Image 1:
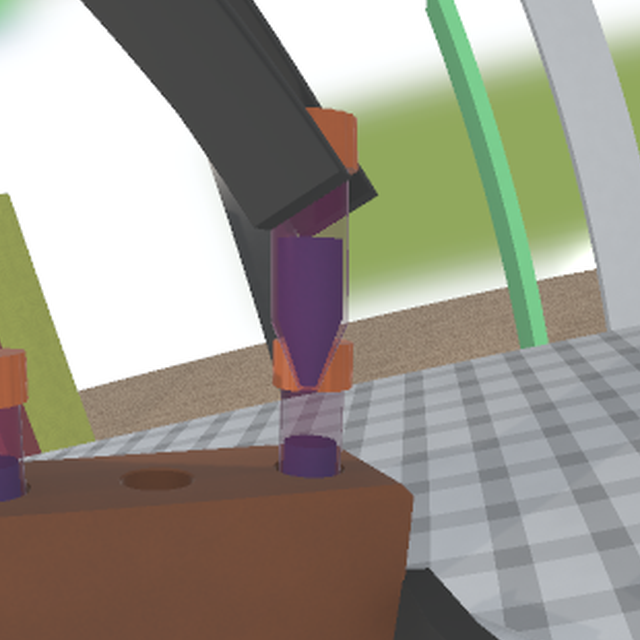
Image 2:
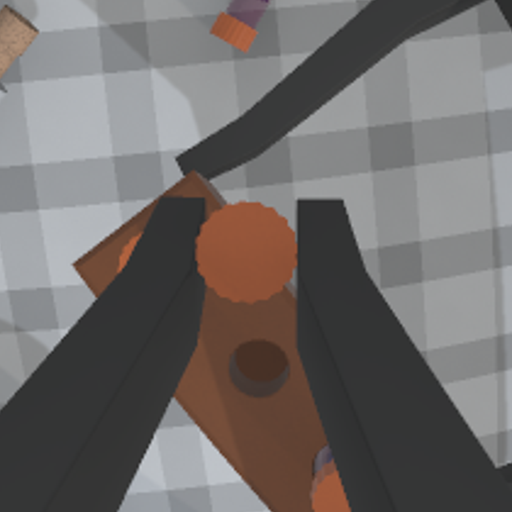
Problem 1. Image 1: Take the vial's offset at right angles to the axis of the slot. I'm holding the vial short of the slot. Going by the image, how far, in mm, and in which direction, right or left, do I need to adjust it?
23.6 mm, left
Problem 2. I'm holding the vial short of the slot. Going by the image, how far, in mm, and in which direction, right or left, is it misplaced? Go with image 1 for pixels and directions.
23.6 mm, right
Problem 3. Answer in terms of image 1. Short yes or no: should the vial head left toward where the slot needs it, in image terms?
Yes
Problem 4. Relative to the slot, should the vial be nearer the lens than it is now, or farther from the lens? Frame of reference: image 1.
Farther
